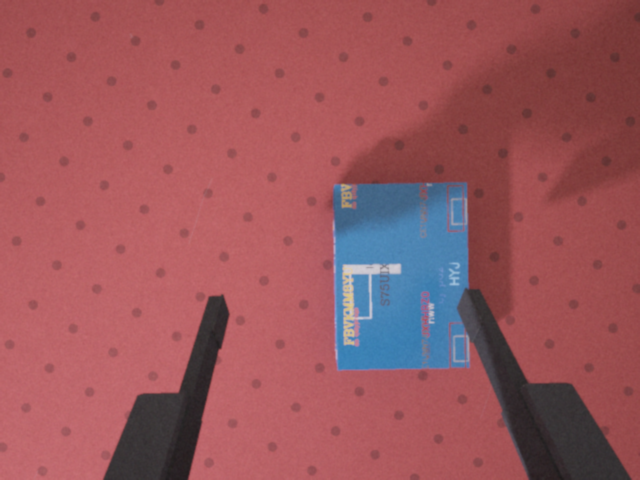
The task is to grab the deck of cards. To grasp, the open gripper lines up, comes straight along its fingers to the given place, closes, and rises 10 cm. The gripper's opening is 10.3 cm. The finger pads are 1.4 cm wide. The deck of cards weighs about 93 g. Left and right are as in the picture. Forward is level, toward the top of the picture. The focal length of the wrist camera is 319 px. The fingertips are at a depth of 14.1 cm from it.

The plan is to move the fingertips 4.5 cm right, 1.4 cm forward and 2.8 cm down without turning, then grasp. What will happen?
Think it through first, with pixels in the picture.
Open fingertips: (328, 265) and (522, 260)
Their height above the table: 1.0 cm
Way in: clear.
The fingers overlap it by 1.7 cm from their tips.
Width at the pads: 6.6 cm
Once gripped, the pads press on it head-on.
Weight: about 93 g
Center of mass: (397, 274)
The pads can hold that.
Answer: It's held firmly, and lifts cleanly.

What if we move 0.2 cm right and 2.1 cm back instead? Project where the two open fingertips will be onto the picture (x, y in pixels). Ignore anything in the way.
(230, 352) and (464, 346)

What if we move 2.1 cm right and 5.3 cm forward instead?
(273, 184) and (507, 178)

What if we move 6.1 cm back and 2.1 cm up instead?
(211, 477) and (484, 470)

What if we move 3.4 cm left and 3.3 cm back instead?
(151, 378) and (384, 372)

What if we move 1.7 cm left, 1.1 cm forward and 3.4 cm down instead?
(213, 270) and (401, 265)

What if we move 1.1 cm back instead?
(226, 328) and (459, 322)
